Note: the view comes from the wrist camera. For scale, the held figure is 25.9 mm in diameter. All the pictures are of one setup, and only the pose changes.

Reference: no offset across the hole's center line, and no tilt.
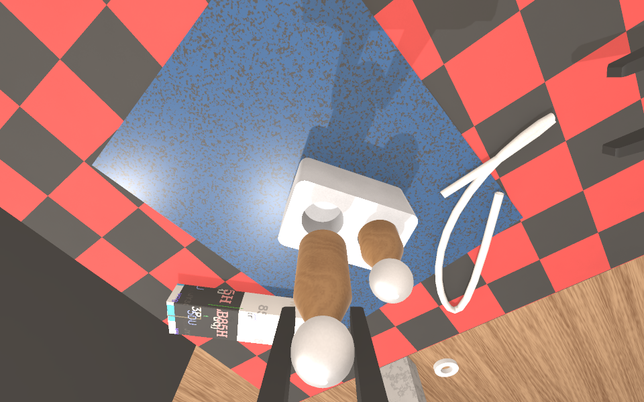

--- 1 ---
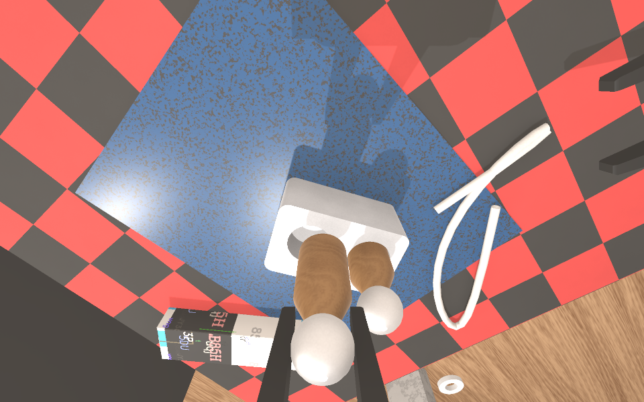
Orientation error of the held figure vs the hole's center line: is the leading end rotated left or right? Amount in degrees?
Right, 0.2°

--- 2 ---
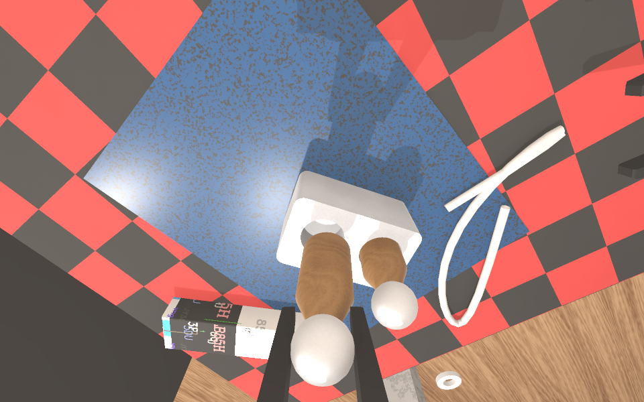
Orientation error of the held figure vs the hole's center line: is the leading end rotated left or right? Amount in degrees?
Right, 2.1°

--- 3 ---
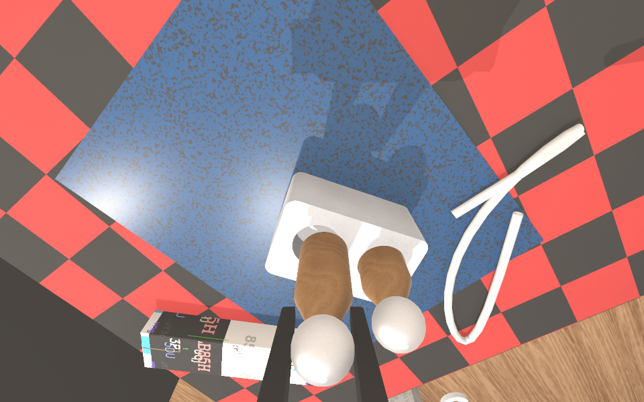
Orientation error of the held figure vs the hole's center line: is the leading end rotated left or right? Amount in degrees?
Right, 0.8°

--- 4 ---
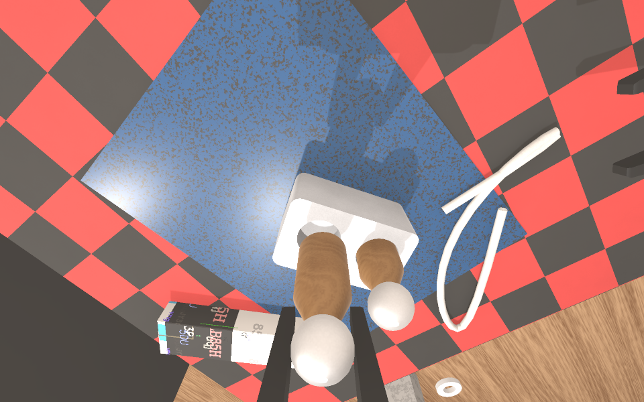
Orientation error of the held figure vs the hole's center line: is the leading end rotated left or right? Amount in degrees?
0.0°

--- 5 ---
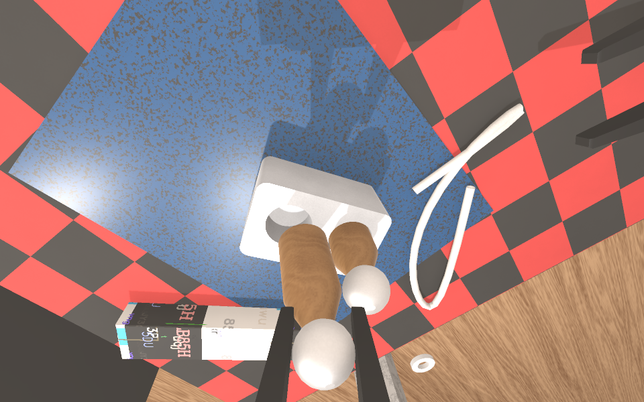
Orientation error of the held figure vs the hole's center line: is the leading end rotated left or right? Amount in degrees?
Left, 4.4°

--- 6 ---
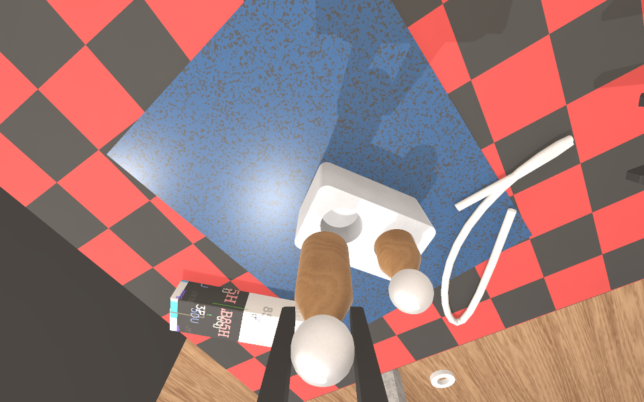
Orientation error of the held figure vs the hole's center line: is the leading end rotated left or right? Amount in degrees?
Right, 0.8°
